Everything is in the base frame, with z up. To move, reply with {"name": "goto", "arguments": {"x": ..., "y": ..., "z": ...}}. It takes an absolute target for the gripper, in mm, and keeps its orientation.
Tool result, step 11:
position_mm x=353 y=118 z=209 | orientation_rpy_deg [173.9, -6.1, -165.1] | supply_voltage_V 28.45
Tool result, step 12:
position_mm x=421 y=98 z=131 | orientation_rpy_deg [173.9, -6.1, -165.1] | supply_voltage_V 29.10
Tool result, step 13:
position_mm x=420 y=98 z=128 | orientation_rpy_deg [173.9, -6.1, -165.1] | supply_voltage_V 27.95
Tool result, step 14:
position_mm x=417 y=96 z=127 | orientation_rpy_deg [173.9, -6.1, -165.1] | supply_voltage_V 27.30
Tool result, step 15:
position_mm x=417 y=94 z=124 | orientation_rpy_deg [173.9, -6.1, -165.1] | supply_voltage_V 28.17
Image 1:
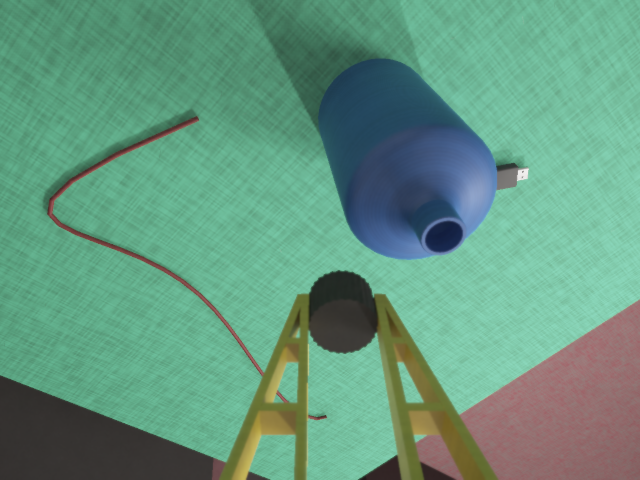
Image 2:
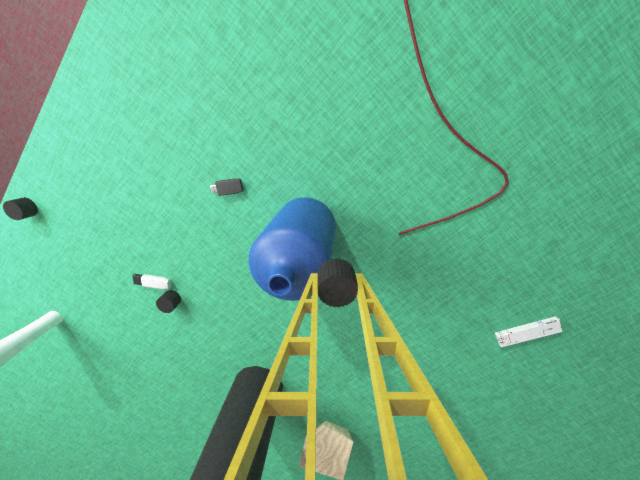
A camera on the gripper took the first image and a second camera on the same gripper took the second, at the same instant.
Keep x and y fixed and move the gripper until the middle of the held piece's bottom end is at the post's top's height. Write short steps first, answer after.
Now at x=417 y=94 z=124
Move by x=0 y=0 z=-9
x: 417 + 0 = 417
y: 94 + 0 = 94
z: 124 - 9 = 115
=> {"name": "goto", "arguments": {"x": 417, "y": 94, "z": 115}}

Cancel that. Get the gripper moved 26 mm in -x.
{"name": "goto", "arguments": {"x": 391, "y": 94, "z": 124}}

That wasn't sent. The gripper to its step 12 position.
{"name": "goto", "arguments": {"x": 421, "y": 98, "z": 131}}
